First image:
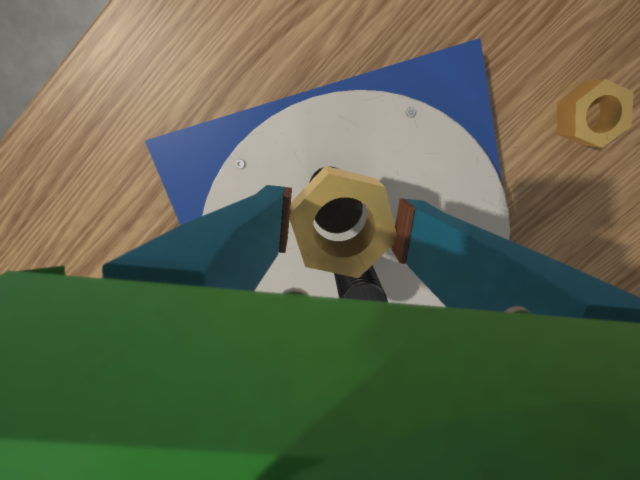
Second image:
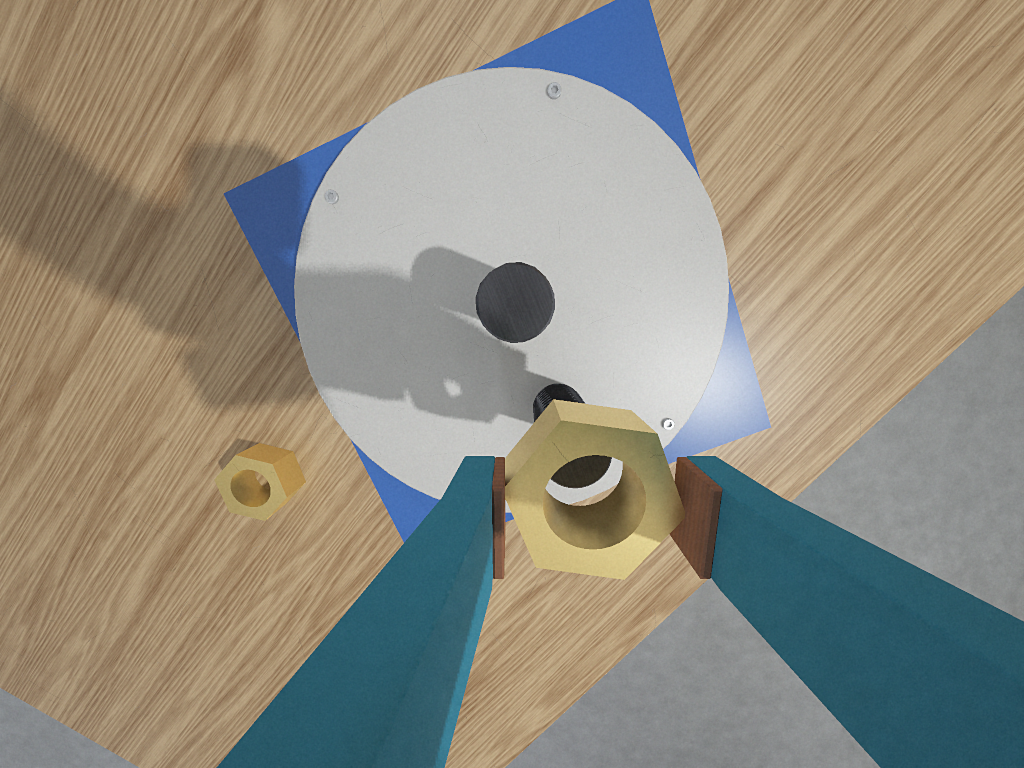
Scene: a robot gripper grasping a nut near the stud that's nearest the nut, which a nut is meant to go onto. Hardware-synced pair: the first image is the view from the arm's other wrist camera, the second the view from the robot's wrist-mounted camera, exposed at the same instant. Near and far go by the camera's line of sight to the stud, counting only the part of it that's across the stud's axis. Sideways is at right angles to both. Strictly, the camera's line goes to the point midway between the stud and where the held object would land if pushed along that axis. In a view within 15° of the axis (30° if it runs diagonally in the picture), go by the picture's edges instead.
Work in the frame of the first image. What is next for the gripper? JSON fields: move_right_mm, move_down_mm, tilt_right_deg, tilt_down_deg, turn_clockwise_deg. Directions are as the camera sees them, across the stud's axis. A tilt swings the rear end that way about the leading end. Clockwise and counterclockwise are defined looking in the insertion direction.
{"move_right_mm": 0.0, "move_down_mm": 0.0, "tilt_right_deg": 0, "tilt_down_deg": 0, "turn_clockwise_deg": 0}
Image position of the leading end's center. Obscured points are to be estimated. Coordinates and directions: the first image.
(339, 214)
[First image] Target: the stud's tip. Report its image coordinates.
(337, 209)
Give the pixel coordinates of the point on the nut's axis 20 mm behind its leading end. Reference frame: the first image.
(344, 227)
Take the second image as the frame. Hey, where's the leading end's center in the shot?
(580, 467)
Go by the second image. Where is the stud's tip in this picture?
(576, 455)
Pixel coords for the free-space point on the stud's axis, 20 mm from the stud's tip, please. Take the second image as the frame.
(587, 485)
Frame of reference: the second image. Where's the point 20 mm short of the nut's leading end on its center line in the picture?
(593, 502)
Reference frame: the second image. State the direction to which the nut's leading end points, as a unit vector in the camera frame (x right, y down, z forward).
[0.02, -0.19, 0.98]
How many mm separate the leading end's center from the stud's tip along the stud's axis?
9 mm
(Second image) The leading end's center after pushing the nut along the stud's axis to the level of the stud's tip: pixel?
(576, 455)
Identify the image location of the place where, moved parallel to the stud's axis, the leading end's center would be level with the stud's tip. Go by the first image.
(337, 209)
